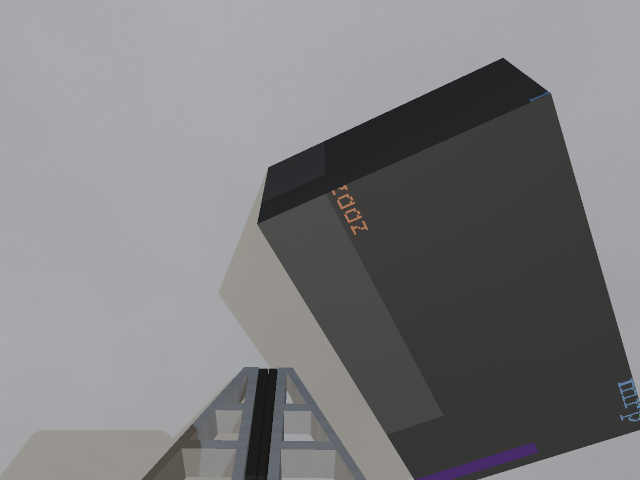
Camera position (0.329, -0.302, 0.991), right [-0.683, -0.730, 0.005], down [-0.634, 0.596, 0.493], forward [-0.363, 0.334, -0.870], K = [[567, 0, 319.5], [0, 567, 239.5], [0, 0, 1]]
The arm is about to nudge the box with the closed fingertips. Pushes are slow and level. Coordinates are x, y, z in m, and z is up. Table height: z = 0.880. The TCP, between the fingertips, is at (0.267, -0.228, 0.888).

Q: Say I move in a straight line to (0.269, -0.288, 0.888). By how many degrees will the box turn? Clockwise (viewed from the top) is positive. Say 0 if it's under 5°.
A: 28
